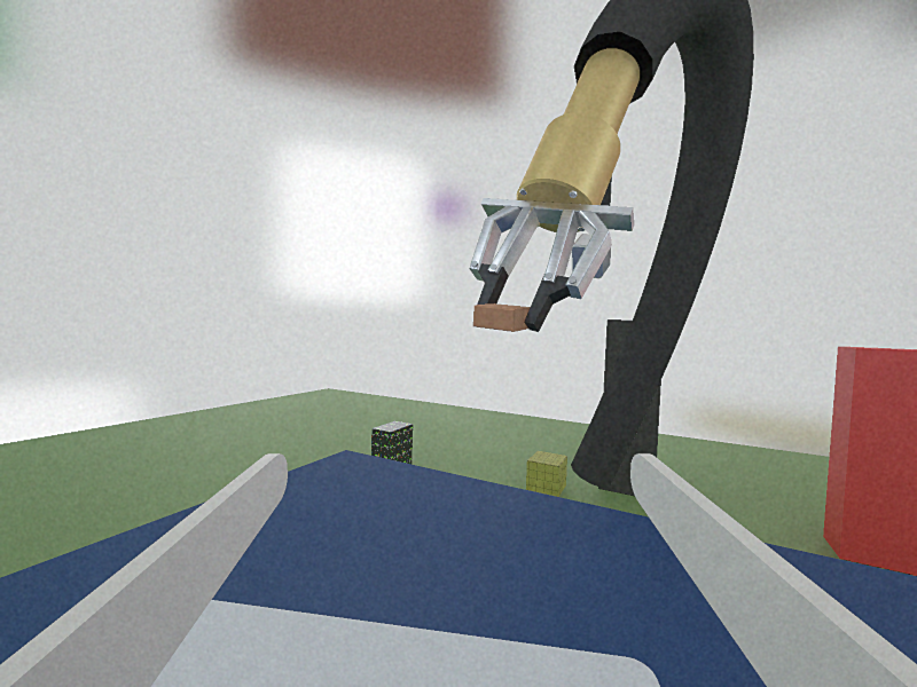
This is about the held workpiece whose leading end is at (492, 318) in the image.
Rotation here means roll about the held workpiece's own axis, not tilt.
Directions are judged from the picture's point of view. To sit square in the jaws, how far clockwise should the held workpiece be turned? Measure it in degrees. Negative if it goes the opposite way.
+6
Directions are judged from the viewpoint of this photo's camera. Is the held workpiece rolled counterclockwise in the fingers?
Yes
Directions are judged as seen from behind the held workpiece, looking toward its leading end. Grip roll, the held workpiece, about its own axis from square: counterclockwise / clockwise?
Clockwise
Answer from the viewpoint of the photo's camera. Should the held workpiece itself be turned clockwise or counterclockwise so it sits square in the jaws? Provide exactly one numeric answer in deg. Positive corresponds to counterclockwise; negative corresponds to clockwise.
-6
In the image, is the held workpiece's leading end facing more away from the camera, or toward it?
Toward
